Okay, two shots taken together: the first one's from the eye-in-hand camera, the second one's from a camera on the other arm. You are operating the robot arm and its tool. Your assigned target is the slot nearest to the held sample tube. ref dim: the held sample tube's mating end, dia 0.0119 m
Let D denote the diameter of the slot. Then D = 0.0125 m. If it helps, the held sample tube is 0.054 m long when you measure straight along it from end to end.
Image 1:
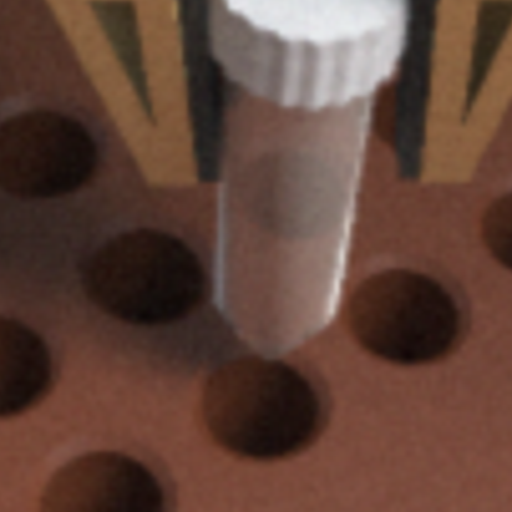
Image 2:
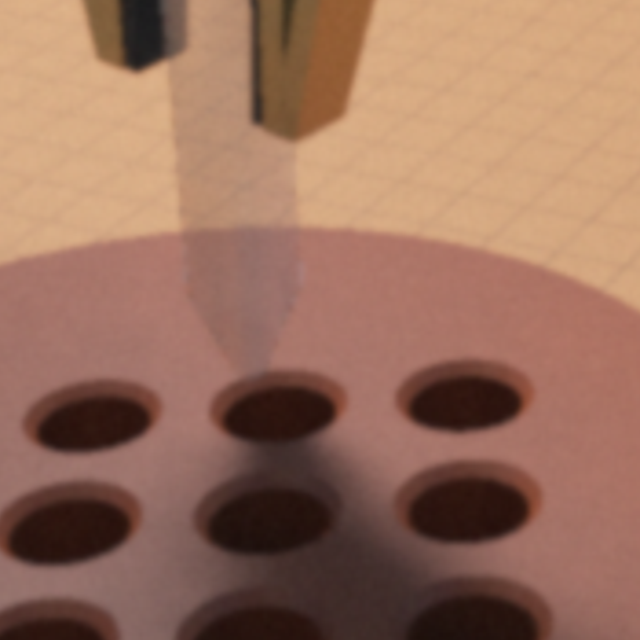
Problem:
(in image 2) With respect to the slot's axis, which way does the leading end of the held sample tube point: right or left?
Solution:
Left

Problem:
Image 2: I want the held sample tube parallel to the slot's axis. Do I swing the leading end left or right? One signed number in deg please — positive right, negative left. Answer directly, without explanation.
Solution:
2.5

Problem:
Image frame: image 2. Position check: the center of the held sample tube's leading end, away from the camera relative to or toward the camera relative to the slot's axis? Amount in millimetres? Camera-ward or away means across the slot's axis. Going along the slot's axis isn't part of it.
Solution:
1.9 mm toward

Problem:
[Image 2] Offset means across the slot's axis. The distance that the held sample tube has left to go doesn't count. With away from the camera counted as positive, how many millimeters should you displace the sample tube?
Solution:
1.9 mm

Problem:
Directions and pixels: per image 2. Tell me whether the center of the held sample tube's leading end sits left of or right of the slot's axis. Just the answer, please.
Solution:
Left

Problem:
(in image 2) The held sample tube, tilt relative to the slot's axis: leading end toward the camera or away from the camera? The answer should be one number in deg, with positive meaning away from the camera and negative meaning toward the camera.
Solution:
0.0
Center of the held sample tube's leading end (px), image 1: (270, 347)
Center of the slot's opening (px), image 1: (260, 399)
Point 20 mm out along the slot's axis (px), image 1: (278, 291)
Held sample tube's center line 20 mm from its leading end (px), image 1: (282, 234)
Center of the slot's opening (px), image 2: (278, 405)
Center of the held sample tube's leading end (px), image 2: (250, 374)
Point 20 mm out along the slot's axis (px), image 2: (259, 239)
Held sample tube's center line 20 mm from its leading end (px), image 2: (238, 203)
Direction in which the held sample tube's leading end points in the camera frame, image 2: [0.01, 0.86, 0.51]
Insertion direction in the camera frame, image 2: [0.05, 0.86, 0.51]
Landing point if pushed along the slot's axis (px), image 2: (255, 417)
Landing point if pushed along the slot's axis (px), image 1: (265, 374)
